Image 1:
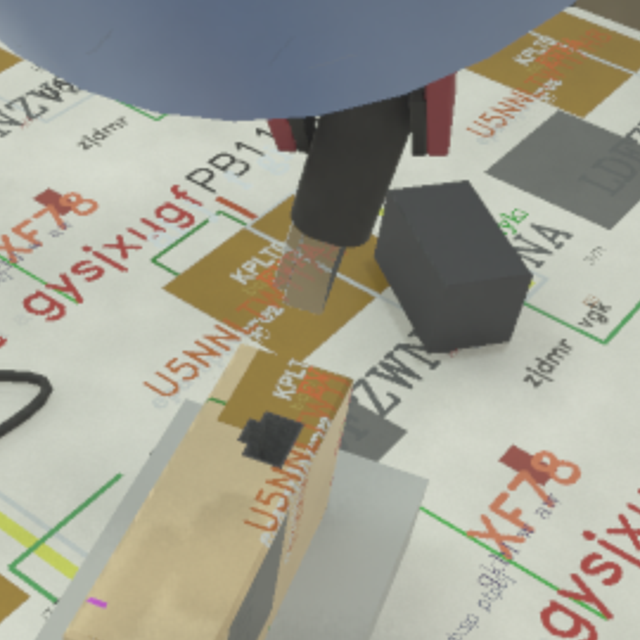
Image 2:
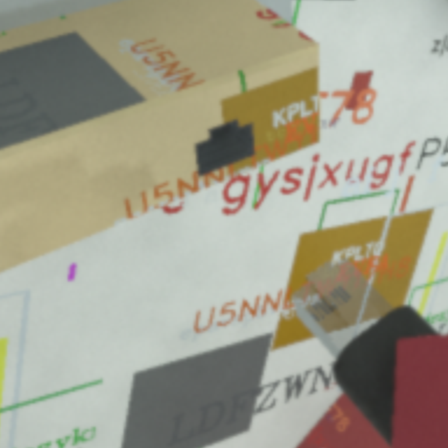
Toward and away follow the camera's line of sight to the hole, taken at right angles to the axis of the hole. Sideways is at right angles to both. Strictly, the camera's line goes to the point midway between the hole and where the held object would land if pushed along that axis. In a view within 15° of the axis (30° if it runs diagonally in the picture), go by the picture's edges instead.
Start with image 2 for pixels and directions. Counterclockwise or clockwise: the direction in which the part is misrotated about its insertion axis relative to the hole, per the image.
counterclockwise
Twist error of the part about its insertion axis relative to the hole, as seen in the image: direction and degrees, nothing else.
counterclockwise 11°
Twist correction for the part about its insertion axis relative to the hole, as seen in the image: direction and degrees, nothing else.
clockwise 11°
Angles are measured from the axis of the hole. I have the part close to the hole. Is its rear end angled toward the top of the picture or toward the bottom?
Bottom
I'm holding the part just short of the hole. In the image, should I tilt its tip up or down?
Down
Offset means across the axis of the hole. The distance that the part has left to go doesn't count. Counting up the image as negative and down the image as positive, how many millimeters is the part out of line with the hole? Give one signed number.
+6.1 mm
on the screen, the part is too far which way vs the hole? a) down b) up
a
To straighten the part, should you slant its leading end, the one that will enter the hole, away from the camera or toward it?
away
